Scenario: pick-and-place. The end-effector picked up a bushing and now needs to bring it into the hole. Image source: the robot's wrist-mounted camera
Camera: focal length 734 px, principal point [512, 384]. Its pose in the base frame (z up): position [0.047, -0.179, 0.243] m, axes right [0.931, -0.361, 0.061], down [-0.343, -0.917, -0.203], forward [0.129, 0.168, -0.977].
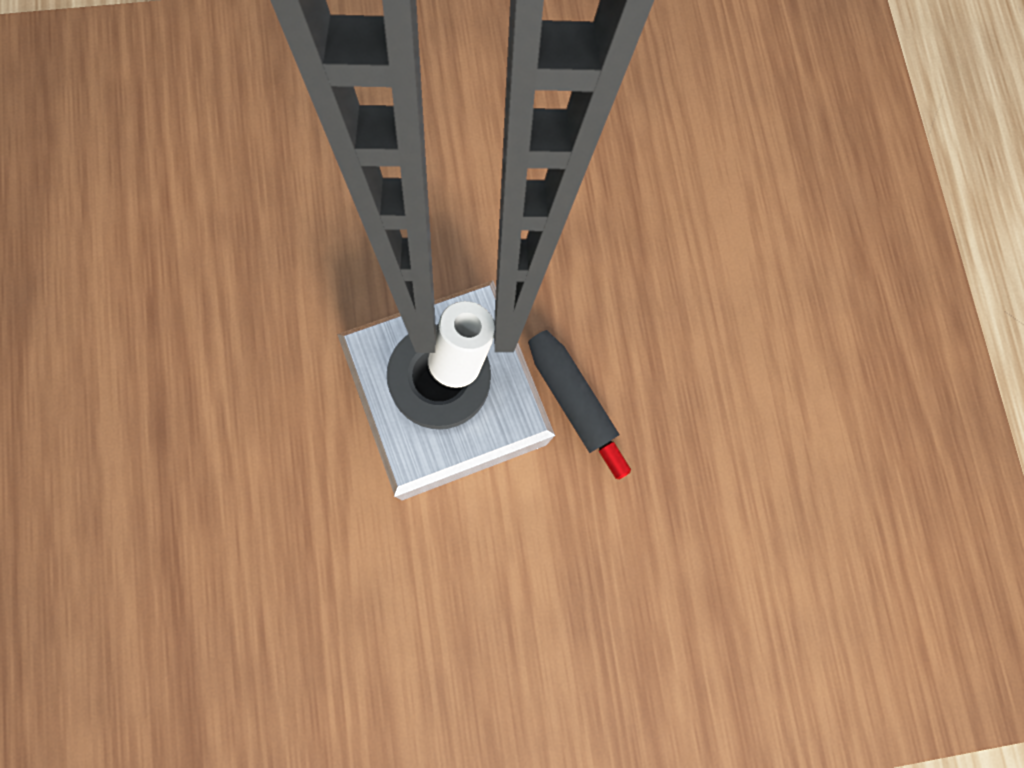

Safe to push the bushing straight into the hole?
Not yet. Swing the bushing's top 10° left and 13° down in the image, pivoting on its lower end. Move the bushing 4.2 mm left. Then push it straight in.
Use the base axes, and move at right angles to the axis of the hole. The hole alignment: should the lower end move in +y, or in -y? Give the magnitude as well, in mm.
+y, 1.6 mm
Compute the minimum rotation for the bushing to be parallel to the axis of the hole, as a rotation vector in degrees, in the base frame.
[8, -14, 0]
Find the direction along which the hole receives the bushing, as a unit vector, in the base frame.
[0.00, 0.00, -1.00]
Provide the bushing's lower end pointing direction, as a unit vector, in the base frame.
[-0.23, -0.15, -0.96]
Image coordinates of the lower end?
[454, 363]
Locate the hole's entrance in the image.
[439, 374]
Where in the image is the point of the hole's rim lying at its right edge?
[466, 374]
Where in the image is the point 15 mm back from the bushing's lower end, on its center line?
[464, 334]
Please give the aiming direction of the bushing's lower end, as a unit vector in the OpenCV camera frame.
[-0.22, 0.41, 0.88]
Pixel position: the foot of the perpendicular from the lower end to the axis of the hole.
[437, 362]
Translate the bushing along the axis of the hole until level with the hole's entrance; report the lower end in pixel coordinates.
[455, 374]
